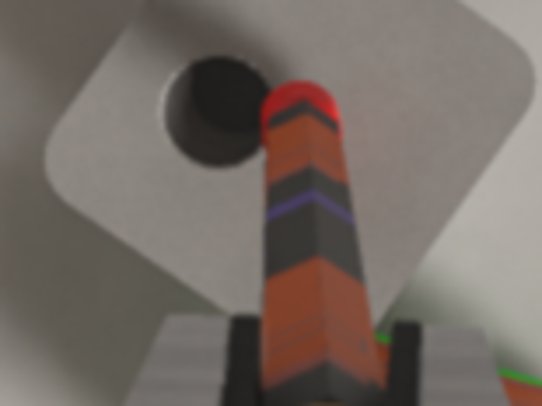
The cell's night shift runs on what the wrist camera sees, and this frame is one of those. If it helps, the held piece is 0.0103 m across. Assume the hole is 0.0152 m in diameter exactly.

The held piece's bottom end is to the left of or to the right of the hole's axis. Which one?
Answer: right
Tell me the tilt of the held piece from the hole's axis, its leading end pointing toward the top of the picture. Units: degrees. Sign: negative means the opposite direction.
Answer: +7
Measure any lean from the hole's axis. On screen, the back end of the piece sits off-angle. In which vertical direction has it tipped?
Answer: Down
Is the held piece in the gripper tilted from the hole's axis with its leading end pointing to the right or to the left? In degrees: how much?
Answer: 2° left
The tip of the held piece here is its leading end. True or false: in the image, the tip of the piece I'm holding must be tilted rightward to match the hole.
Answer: True
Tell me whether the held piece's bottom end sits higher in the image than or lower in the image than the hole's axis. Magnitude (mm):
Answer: 0 mm
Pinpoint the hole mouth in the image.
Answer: (218, 111)
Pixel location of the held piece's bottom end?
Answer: (300, 115)
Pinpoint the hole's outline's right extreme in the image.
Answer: (274, 111)
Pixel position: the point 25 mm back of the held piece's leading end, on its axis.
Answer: (303, 161)
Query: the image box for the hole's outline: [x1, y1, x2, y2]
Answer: [162, 56, 274, 167]
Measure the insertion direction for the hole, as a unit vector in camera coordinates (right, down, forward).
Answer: [-0.09, -0.02, 1.00]
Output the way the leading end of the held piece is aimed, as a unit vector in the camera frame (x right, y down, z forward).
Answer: [-0.13, -0.14, 0.98]
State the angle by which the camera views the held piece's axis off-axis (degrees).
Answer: 13
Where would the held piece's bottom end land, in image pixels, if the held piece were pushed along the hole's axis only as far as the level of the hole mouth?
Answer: (301, 114)
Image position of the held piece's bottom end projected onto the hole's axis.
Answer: (217, 113)
